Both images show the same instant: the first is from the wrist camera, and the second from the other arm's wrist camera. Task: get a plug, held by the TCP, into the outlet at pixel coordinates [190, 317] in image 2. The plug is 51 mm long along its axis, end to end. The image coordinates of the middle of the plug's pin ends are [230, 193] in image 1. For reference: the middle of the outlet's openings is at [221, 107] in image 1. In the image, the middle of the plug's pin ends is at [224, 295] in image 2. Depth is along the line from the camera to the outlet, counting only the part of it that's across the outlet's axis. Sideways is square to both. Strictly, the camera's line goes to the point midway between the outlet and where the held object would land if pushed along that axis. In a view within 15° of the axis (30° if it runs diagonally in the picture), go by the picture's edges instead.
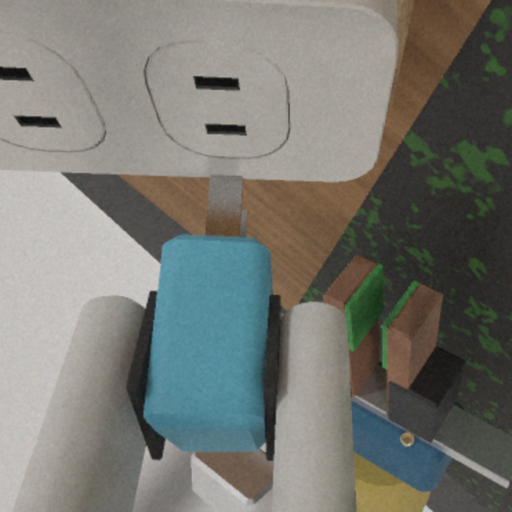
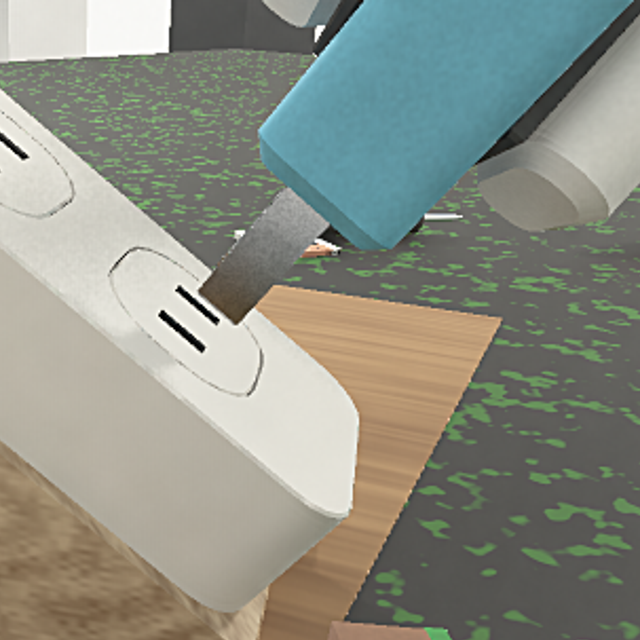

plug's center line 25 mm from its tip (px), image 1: [222, 305]
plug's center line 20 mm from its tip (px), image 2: [339, 166]
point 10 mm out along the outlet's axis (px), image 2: [237, 264]
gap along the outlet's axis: 9.9 mm
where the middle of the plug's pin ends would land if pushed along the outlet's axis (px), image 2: [174, 352]
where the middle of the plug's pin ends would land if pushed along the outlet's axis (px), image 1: [233, 153]
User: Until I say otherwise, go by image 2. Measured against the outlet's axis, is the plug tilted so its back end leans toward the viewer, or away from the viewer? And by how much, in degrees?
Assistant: 0°
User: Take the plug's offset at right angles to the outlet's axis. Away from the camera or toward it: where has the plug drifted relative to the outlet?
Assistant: Toward it
